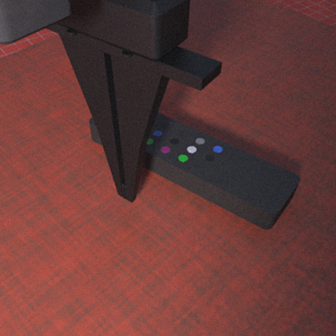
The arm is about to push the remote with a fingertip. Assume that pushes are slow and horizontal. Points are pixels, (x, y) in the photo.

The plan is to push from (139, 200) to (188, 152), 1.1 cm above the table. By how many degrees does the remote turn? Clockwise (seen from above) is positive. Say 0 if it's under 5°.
0
